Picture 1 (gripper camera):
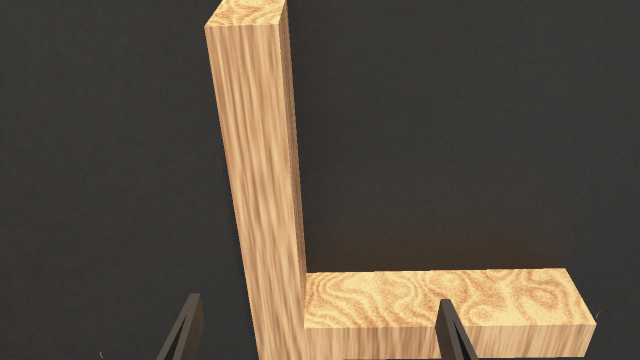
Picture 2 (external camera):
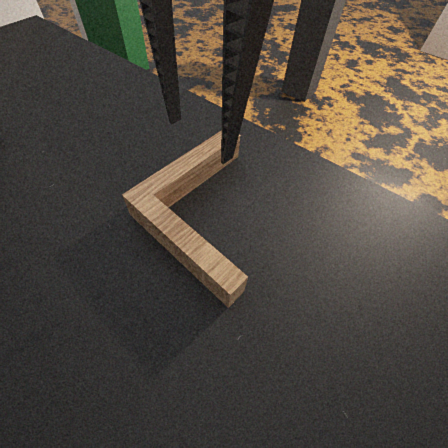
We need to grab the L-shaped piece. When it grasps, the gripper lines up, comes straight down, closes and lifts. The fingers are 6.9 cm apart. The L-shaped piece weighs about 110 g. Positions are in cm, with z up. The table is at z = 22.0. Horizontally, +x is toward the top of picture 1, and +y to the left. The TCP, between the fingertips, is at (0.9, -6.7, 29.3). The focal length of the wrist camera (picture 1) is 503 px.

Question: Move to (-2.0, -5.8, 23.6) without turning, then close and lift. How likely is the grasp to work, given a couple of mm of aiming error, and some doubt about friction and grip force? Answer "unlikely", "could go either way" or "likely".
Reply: likely

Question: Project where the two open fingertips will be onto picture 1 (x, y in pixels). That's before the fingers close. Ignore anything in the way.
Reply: (218, 251) and (383, 254)

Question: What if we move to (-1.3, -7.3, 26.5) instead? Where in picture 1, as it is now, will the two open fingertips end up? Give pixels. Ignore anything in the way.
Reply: (241, 290) and (430, 294)

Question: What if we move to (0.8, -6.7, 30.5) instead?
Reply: (193, 341) and (445, 347)
